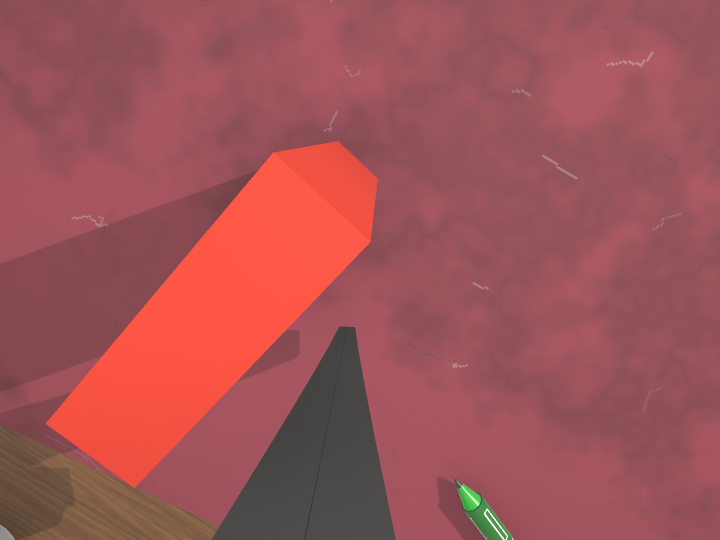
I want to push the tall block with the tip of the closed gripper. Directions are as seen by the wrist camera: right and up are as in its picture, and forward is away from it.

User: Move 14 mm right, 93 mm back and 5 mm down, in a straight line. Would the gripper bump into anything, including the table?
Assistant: No
